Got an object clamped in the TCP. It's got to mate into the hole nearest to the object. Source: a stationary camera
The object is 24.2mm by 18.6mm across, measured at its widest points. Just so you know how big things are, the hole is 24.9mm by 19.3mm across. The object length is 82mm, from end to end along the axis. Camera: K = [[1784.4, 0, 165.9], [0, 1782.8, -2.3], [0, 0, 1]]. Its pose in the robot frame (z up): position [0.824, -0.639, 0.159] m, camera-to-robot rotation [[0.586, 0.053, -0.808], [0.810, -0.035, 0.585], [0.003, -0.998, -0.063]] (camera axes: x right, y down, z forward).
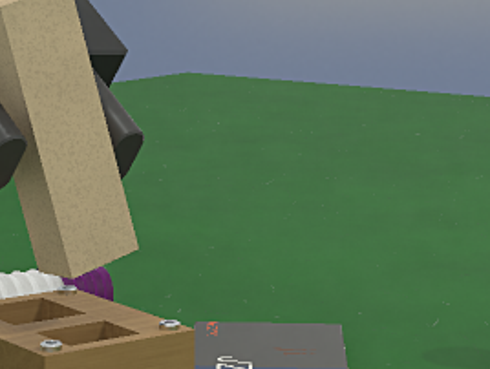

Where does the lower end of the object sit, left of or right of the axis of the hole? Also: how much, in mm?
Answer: right, 0.4 mm

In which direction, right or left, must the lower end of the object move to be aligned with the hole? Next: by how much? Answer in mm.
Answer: left, 0.4 mm

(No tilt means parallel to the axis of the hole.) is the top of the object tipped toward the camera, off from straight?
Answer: yes

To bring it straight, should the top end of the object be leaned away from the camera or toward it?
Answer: Lean it 4.0 degrees away from the camera.

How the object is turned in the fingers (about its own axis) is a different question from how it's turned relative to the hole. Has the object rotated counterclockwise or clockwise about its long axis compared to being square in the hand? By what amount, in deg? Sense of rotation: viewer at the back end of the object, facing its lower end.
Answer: clockwise, 5.8 degrees

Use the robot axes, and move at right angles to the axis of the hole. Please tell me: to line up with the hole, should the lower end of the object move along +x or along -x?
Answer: +x

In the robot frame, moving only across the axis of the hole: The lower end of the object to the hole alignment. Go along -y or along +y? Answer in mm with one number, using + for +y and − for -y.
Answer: -1.7

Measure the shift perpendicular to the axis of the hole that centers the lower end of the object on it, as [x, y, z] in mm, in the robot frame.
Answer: [1.9, -1.7, 0.0]

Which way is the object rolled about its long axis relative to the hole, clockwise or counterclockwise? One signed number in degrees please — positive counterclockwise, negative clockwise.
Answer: 0.0

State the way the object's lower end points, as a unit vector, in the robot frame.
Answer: [0.08, 0.24, -0.97]

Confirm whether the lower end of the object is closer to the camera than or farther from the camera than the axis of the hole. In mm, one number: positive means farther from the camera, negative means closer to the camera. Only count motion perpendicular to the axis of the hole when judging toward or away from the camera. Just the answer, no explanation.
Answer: 2.6

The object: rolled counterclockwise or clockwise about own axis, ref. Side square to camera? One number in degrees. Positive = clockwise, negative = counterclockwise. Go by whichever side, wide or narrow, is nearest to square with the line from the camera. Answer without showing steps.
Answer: -29.9

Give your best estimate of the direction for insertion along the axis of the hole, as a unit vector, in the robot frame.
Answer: [0.00, 0.00, -1.00]
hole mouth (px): [87, 333]
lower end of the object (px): [89, 261]
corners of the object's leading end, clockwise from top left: [39, 272], [104, 243], [138, 249], [72, 279]
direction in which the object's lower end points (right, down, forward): [0.24, 0.96, 0.14]
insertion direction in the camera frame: [0.00, 1.00, 0.06]
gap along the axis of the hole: 21.0 mm
